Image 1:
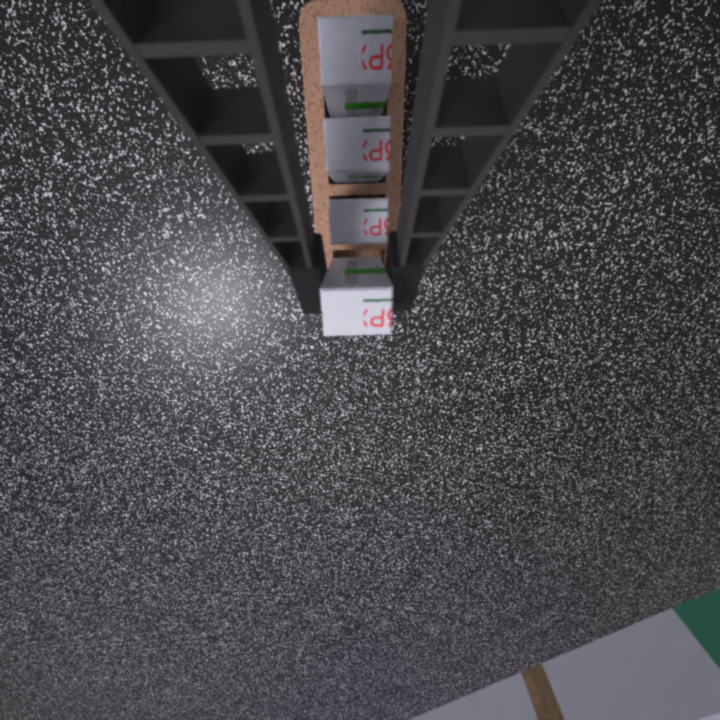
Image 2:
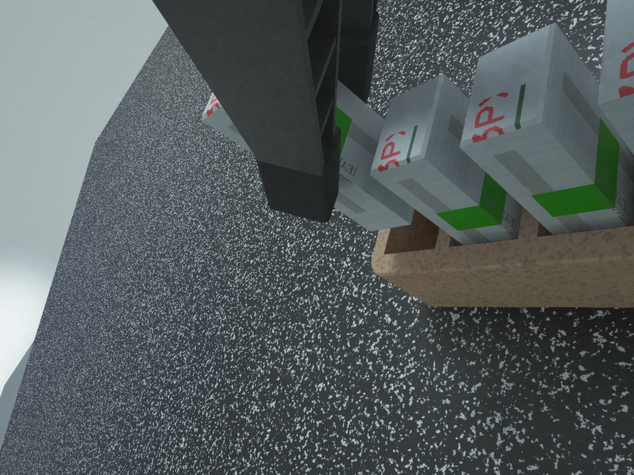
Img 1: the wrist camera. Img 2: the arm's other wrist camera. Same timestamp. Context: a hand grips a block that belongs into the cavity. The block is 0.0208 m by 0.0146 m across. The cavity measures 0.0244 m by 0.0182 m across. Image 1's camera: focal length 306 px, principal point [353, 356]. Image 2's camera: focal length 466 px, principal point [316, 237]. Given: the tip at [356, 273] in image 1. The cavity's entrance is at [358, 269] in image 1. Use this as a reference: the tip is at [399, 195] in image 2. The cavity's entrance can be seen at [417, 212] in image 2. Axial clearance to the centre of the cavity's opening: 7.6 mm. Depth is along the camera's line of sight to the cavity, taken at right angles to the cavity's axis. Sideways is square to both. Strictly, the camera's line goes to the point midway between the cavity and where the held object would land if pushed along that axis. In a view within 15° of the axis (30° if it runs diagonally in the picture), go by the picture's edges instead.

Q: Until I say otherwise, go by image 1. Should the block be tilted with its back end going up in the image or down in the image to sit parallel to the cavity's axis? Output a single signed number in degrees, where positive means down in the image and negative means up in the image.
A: 0
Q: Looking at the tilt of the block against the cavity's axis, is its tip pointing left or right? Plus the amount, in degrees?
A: 0°
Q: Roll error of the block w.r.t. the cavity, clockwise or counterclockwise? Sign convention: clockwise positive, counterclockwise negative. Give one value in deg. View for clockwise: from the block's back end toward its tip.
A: 0
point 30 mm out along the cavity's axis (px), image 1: [359, 284]
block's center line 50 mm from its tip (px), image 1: [357, 307]
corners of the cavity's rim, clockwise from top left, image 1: [332, 250], [384, 248], [384, 287], [334, 289]
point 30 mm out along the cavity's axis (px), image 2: [341, 156]
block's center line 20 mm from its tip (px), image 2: [349, 157]
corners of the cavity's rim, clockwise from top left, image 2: [402, 182], [452, 169], [435, 248], [383, 254]
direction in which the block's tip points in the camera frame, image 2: [0.73, 0.44, 0.52]
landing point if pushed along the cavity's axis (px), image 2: [417, 208]
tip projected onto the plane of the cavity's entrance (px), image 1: [356, 270]
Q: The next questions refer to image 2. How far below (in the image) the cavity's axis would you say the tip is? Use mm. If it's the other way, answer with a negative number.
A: -0.9
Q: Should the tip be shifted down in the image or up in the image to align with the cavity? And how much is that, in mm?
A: down, 0.9 mm
